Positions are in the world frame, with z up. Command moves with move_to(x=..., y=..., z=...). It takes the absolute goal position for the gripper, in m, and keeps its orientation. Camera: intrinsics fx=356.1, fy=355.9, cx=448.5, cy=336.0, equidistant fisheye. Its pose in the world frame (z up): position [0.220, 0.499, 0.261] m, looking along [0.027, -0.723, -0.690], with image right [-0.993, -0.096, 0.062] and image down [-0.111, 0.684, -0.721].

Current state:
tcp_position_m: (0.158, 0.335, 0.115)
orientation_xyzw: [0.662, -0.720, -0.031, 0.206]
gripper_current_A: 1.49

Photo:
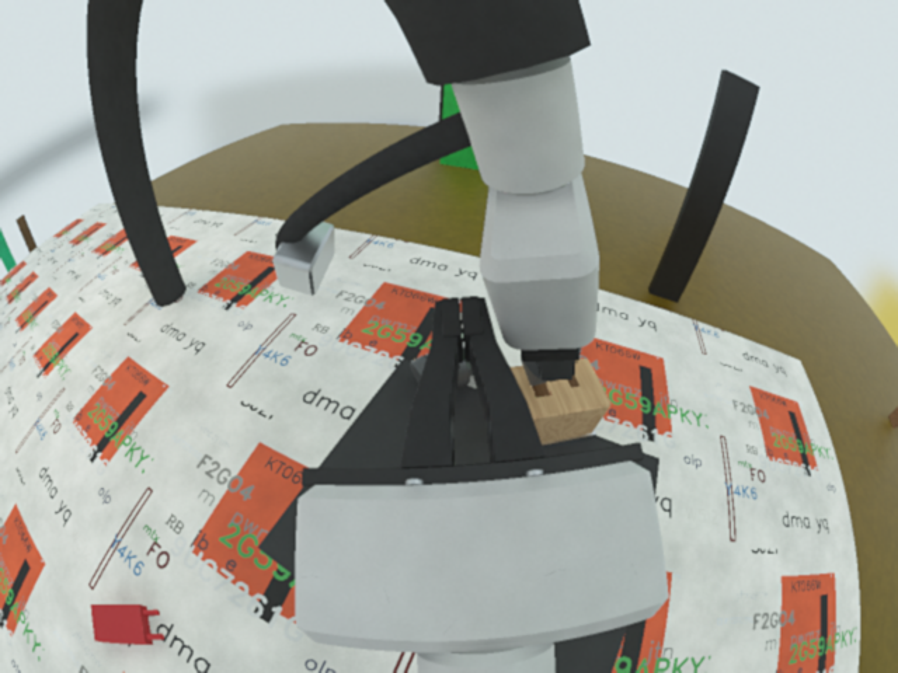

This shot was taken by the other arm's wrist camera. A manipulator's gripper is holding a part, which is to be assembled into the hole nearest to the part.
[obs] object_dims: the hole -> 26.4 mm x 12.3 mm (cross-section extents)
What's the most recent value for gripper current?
1.49 A
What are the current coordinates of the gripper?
(0.158, 0.335, 0.115)
